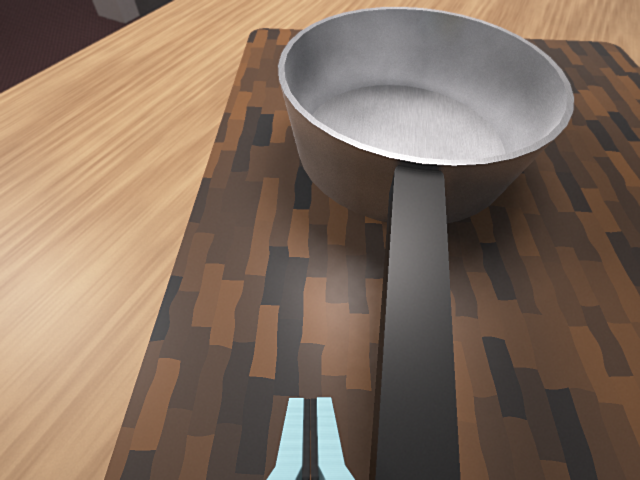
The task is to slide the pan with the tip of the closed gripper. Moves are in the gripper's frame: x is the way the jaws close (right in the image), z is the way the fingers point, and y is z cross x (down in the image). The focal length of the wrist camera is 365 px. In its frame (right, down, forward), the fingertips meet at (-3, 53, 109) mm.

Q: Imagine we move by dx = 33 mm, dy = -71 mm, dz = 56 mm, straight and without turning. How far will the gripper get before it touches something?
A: All the way
